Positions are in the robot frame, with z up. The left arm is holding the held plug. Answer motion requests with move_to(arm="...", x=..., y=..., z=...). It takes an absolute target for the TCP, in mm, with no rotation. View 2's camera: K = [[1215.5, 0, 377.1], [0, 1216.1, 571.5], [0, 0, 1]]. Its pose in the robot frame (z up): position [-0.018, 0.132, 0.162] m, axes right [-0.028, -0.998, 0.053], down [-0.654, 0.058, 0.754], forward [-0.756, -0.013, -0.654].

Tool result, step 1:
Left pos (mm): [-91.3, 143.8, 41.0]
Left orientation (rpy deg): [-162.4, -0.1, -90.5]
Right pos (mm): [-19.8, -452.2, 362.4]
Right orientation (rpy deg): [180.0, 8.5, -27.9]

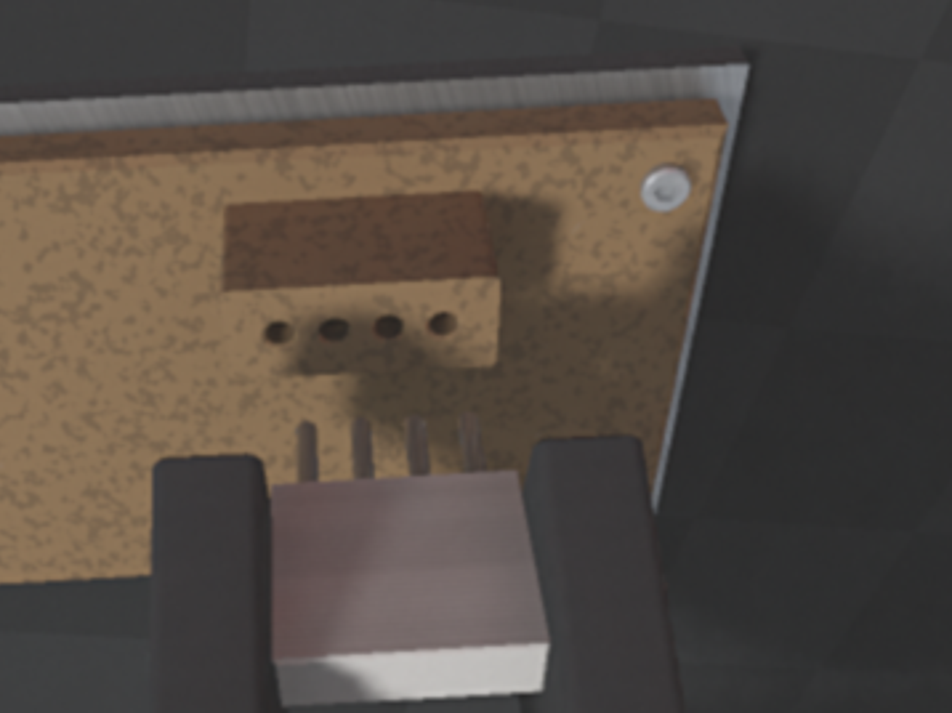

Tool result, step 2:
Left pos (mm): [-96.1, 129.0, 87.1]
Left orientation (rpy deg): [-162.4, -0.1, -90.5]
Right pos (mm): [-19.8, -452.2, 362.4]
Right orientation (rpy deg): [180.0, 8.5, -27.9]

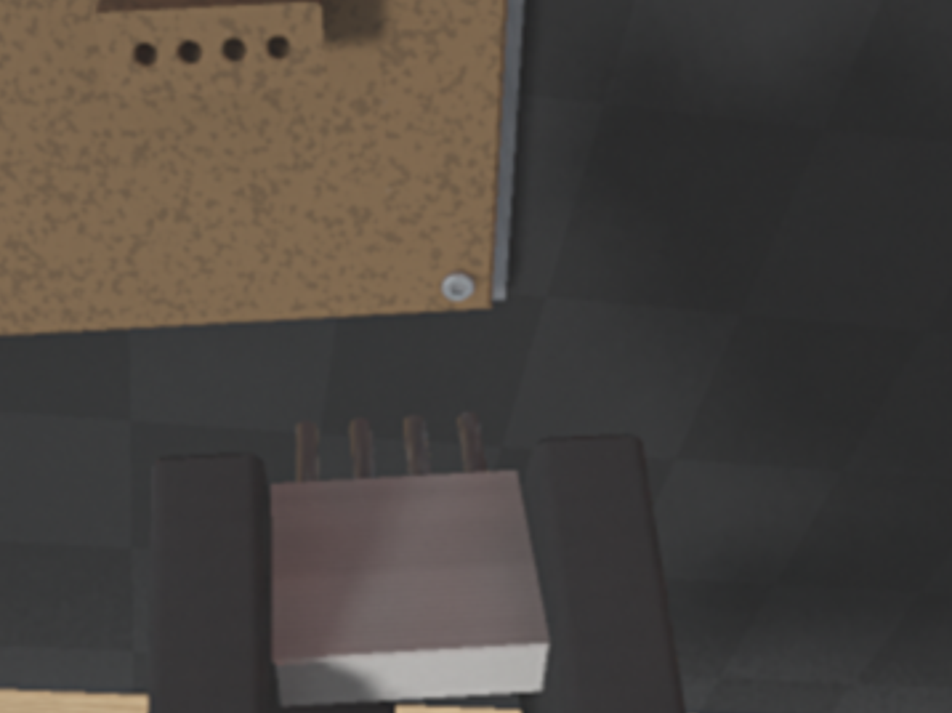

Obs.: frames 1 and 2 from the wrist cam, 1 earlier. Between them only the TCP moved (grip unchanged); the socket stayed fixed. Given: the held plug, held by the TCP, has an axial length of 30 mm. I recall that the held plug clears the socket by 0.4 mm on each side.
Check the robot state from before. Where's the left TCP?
[-96.1, 129.0, 87.1]
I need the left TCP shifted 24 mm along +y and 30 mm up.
move_to(arm="left", x=-96.1, y=153.0, z=117.1)
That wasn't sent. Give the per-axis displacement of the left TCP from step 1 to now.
[-4.8, -14.8, 46.1]
